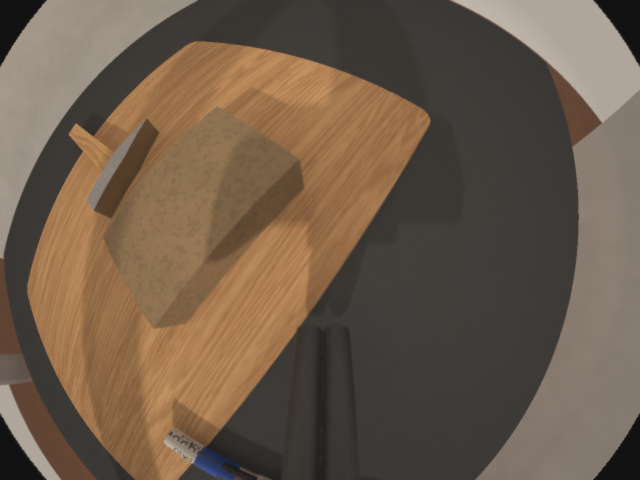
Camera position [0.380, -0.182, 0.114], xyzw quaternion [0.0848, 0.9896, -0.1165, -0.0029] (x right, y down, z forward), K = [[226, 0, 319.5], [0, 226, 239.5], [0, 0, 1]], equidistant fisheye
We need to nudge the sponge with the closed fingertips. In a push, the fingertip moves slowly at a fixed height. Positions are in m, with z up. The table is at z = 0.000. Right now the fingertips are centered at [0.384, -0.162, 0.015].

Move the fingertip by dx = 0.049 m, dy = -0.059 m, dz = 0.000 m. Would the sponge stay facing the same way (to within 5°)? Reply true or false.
true

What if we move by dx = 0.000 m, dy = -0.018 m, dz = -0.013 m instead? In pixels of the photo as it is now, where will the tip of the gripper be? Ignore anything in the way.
[316, 298]

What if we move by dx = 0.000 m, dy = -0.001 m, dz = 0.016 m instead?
[321, 343]

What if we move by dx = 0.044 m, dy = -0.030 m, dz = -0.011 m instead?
[229, 286]

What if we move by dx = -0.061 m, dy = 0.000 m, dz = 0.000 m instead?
[448, 307]

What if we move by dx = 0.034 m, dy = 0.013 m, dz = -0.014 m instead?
[261, 364]
